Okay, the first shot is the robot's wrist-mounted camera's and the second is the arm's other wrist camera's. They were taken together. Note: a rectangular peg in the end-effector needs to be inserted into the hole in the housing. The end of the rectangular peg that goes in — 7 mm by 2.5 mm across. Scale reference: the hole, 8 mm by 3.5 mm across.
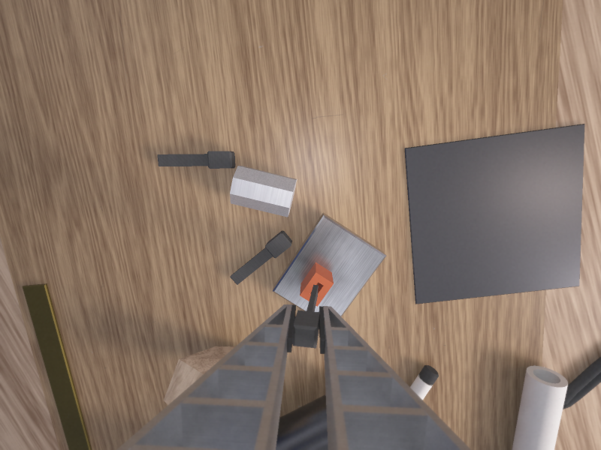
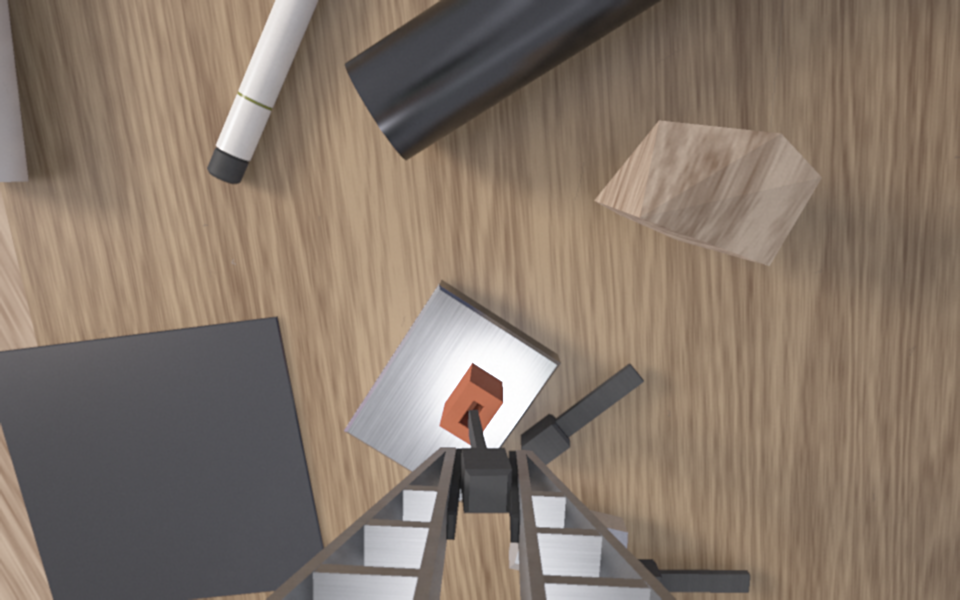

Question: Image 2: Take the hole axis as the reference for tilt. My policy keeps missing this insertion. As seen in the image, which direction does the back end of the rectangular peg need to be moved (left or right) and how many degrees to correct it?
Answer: Left, 6 degrees
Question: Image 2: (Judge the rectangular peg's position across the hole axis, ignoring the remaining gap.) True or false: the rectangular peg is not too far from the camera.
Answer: False
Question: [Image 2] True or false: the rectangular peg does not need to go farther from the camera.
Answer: True
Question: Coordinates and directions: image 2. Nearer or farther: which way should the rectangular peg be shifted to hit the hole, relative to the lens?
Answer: Nearer
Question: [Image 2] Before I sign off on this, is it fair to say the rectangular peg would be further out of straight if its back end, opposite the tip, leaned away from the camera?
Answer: No
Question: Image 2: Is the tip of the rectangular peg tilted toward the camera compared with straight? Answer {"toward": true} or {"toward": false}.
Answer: {"toward": false}
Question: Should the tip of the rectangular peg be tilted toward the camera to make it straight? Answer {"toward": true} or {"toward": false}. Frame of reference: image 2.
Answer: {"toward": true}
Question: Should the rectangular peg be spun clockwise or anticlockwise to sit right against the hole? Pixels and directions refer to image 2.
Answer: clockwise
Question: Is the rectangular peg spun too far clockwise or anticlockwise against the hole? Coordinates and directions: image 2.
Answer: anticlockwise
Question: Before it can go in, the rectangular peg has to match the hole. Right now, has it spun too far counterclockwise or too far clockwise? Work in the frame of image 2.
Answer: counterclockwise
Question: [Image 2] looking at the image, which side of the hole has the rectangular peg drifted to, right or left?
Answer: right
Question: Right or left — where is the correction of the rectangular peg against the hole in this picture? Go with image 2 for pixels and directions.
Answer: Left
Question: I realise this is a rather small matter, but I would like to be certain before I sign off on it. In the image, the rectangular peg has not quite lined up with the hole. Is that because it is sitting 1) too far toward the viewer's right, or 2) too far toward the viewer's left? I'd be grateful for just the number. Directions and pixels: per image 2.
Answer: 1
